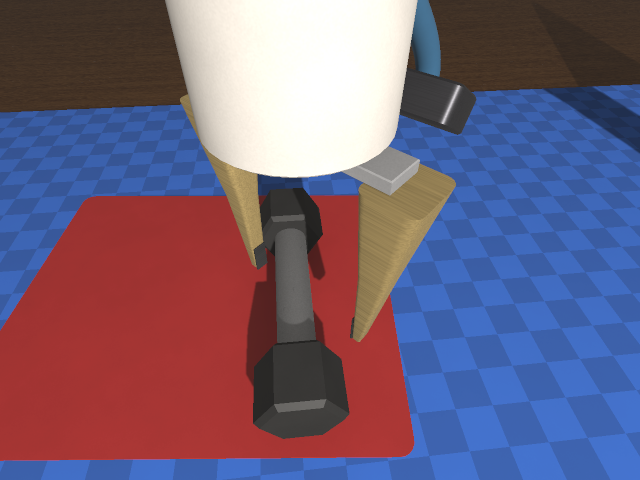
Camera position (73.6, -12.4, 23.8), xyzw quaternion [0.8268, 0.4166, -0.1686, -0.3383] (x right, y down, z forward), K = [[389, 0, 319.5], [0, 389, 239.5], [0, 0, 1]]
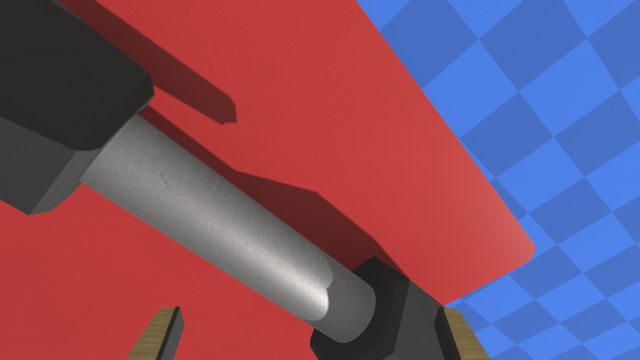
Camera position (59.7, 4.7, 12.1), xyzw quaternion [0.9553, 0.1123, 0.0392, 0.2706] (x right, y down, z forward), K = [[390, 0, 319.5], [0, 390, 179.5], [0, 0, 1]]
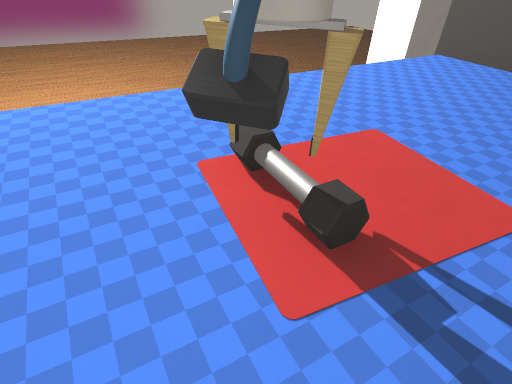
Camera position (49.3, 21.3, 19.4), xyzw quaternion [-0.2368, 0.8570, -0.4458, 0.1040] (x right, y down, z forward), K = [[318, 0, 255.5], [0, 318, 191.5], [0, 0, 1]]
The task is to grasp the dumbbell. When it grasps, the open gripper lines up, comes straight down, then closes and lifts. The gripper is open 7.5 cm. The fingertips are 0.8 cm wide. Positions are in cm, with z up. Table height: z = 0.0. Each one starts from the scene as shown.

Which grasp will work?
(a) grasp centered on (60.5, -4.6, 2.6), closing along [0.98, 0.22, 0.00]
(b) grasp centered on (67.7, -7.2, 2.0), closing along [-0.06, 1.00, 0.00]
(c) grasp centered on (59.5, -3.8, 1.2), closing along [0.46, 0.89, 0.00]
(c)

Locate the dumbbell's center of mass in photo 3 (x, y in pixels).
(288, 174)
